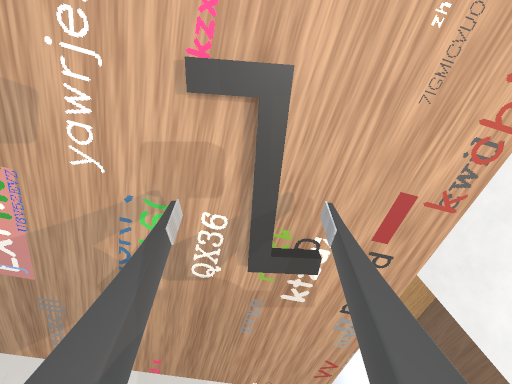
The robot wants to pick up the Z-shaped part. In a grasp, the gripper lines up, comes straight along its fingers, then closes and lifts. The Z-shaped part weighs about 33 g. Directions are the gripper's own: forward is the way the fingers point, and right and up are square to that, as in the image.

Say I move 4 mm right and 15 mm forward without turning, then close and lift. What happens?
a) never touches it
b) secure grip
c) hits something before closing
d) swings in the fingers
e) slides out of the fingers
b

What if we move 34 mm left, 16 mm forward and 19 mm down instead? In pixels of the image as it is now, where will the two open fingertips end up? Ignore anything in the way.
[143, 210] and [264, 211]

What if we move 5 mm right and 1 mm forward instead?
[189, 205] and [330, 207]
